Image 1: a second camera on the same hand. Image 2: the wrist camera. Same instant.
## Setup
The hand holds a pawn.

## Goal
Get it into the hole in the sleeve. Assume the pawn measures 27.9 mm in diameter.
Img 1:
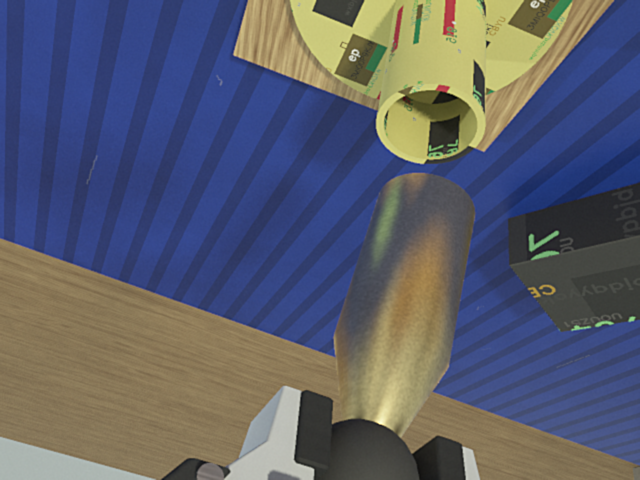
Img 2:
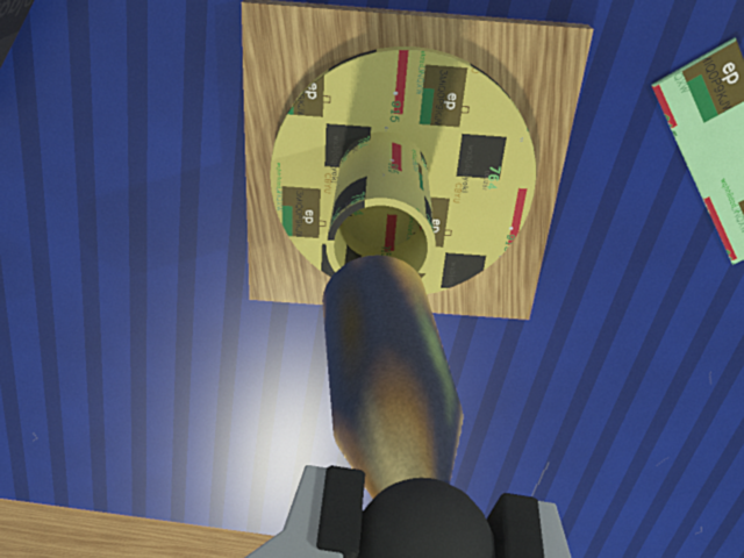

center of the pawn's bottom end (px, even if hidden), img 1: (425, 208)
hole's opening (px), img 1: (429, 126)
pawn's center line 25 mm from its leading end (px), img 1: (408, 276)
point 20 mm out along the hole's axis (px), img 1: (425, 173)
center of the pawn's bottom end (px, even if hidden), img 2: (373, 299)
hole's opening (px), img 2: (380, 248)
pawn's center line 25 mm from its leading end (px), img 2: (385, 357)
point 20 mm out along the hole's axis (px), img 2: (379, 281)
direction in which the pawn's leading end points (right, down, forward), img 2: [-0.11, -0.53, 0.84]
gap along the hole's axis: 32 mm
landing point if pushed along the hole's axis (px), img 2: (376, 243)
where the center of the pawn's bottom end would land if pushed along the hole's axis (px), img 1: (431, 131)
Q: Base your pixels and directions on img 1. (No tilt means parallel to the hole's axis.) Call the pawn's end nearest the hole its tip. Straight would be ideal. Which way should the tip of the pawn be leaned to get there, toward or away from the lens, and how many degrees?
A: Toward the lens, 4°
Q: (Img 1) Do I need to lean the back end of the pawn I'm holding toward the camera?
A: No.
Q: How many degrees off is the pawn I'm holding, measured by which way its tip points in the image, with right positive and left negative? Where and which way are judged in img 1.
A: 7°
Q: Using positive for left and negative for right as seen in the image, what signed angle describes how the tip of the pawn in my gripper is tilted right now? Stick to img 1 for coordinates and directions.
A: -7°
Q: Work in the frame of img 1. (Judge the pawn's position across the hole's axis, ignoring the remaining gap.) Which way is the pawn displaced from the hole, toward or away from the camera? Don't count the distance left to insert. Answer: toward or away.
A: away
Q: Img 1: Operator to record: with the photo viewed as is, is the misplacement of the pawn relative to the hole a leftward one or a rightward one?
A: Rightward
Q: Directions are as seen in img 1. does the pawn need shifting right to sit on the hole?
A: no
